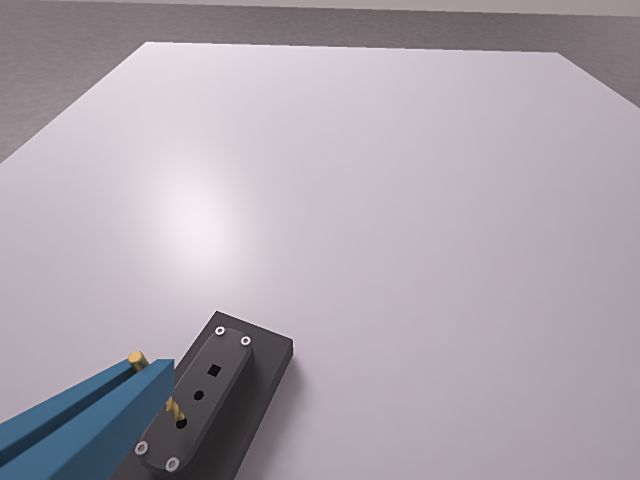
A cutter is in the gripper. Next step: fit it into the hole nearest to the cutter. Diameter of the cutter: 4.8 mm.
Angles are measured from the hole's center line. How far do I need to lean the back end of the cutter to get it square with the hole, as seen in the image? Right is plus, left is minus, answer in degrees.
-2°
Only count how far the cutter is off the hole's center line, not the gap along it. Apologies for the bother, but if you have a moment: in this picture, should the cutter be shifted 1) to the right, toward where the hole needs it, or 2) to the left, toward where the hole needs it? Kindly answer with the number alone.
2
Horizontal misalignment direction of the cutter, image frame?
right
